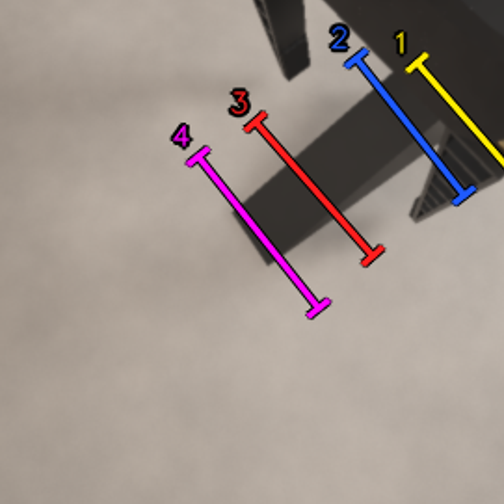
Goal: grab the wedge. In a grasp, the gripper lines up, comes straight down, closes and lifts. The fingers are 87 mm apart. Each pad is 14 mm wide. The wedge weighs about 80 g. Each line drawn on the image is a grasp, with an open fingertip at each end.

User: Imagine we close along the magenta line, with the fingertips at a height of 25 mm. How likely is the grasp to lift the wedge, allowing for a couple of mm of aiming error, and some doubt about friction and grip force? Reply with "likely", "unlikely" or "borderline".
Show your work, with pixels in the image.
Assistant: Open fingertips: (198, 156) and (318, 308)
Way in: clear.
Between the pads: nothing. They close 16 mm short of it.
Answer: unlikely
